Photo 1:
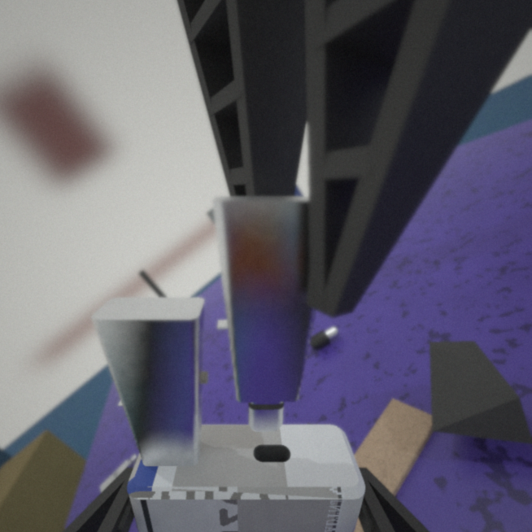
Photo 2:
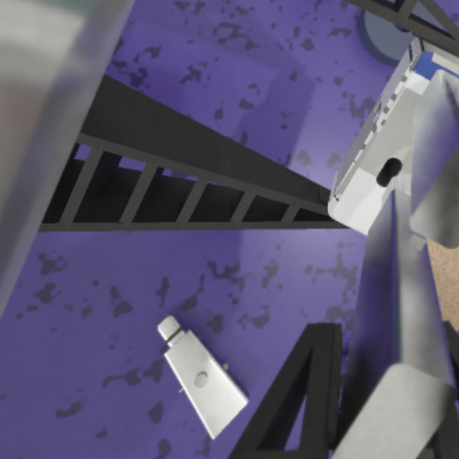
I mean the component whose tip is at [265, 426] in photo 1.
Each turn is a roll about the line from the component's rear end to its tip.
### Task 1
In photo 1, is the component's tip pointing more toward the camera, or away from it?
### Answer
Away
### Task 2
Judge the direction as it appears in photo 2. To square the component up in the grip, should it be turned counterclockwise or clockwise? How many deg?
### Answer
Counterclockwise, 27.9°
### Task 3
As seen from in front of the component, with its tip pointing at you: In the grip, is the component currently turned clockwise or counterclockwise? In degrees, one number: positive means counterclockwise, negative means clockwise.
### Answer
27.9
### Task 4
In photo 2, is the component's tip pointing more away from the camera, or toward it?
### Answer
Away
